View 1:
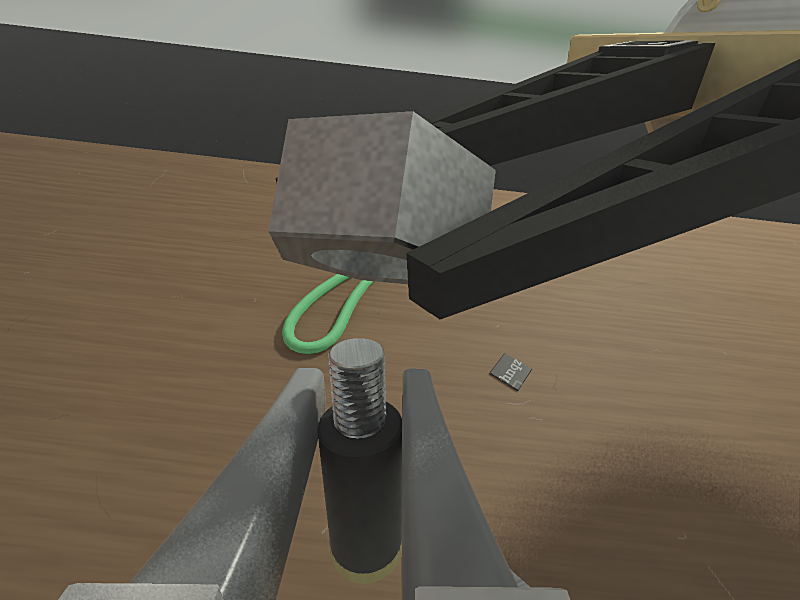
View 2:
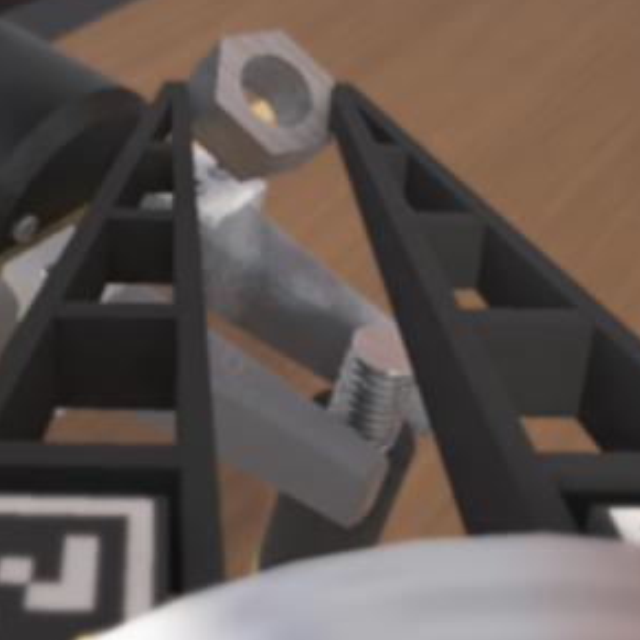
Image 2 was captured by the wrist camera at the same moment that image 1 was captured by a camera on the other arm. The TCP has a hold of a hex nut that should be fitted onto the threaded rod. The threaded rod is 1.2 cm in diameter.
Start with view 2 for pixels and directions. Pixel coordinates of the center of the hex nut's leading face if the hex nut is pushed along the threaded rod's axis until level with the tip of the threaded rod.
[209, 266]
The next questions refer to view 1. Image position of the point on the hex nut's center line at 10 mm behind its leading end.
[386, 173]
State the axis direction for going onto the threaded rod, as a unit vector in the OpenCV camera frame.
[0.00, 0.91, 0.40]
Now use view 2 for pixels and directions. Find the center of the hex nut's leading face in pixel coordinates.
[242, 121]
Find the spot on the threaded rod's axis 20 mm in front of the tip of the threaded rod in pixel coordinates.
[424, 250]
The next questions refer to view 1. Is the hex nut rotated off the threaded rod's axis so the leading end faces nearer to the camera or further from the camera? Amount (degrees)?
29° nearer
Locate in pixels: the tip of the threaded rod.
[356, 351]
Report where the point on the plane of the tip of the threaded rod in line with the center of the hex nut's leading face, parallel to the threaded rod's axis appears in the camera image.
[378, 475]
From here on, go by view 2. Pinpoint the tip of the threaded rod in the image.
[389, 347]
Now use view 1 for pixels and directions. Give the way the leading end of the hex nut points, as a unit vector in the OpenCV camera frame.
[-0.14, 0.98, -0.11]
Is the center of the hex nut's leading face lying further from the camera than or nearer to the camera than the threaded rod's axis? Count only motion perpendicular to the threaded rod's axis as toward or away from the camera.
nearer
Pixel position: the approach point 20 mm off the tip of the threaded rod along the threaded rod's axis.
[351, 259]
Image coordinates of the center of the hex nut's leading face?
[372, 266]
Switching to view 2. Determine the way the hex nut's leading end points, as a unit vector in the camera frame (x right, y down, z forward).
[-0.41, 0.44, 0.80]
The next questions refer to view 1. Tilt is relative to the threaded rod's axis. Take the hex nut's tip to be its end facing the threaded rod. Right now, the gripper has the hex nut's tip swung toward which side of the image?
Left
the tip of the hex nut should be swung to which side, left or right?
right
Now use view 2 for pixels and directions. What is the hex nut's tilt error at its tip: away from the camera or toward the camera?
The tip is off by 20° away from the camera.
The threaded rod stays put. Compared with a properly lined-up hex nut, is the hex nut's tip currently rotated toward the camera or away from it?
The tip is rotated 20° away from the camera.
